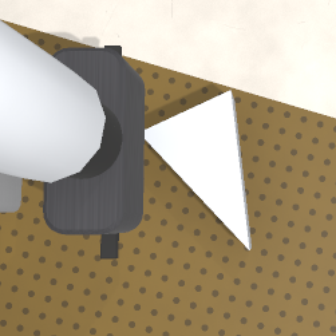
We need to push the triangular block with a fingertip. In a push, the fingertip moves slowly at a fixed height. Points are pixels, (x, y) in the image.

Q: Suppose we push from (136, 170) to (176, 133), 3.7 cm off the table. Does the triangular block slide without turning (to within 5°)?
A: No
